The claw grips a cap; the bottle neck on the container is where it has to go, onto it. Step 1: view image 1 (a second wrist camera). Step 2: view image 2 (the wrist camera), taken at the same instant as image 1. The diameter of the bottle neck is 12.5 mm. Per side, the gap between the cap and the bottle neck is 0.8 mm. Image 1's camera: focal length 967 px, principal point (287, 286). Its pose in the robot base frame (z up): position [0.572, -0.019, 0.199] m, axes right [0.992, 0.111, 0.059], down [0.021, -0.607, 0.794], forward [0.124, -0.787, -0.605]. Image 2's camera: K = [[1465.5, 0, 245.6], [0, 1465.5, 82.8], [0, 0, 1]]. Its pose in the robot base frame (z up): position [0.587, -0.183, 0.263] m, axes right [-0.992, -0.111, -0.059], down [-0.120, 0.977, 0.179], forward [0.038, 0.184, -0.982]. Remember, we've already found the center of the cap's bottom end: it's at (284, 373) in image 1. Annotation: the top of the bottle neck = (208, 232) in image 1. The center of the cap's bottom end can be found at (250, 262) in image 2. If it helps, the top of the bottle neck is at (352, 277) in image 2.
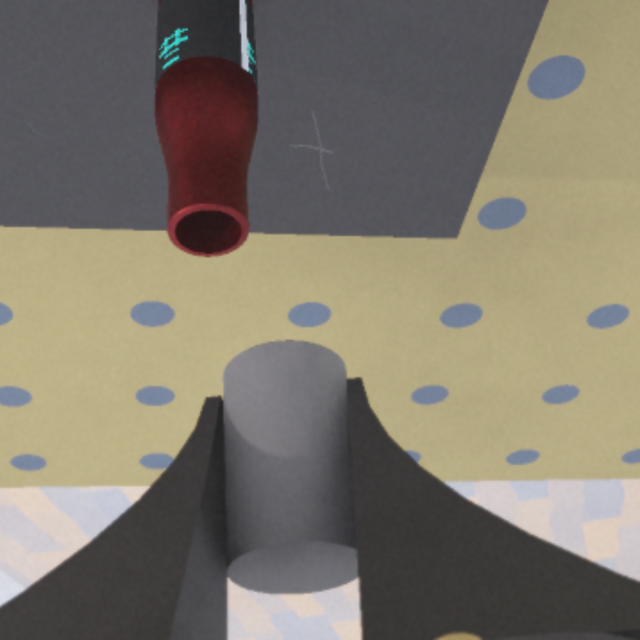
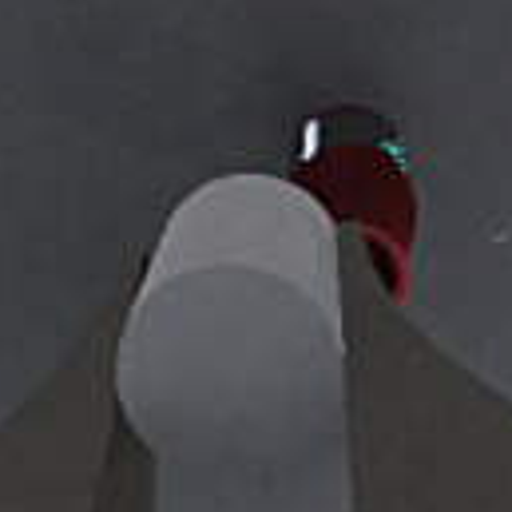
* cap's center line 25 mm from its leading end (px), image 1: (295, 535)
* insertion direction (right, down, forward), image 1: [-0.06, -0.79, 0.60]
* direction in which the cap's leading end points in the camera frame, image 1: [-0.06, -0.79, 0.60]
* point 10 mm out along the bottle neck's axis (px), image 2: (354, 306)
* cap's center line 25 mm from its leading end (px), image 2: (233, 353)
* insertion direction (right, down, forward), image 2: [0.06, -0.18, 0.98]
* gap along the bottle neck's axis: 20.9 mm
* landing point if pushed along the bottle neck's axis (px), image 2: (261, 207)
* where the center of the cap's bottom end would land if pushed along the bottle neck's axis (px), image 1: (277, 262)
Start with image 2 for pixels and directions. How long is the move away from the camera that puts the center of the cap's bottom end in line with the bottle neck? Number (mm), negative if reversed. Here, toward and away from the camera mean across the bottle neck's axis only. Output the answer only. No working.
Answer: 7.5
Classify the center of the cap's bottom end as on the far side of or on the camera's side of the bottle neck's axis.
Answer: camera's side
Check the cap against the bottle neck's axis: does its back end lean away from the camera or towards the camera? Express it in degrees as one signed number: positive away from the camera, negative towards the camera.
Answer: 0
